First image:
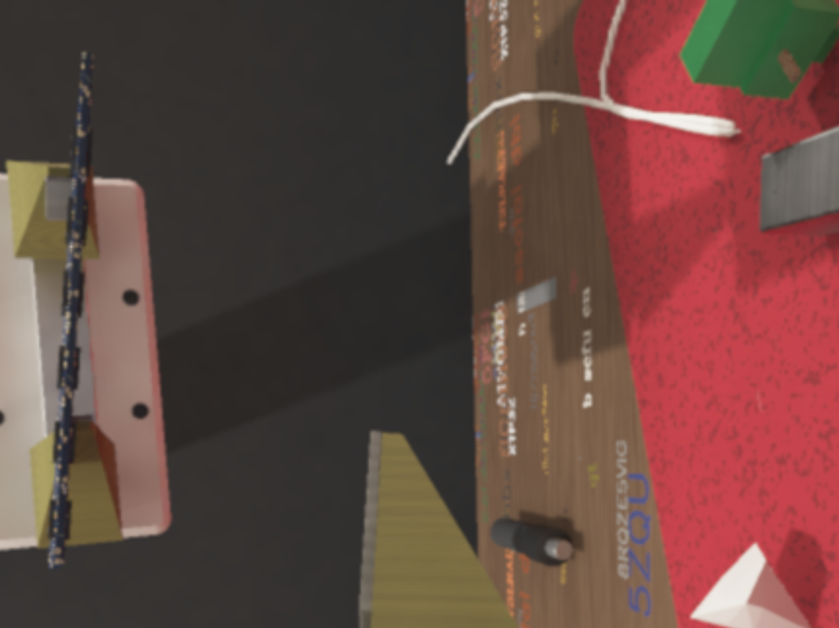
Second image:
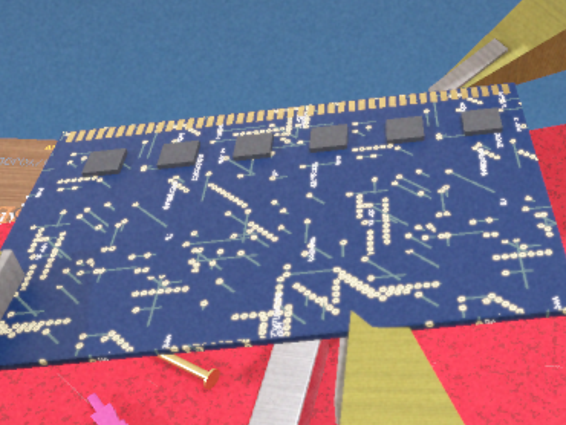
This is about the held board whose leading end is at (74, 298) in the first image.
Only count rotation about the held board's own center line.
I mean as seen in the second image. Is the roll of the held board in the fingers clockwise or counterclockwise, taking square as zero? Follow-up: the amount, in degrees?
7 deg counterclockwise
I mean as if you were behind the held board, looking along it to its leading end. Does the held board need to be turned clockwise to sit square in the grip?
Yes
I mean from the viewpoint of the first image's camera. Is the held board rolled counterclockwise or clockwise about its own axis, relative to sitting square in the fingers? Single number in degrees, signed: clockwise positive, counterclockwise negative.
7
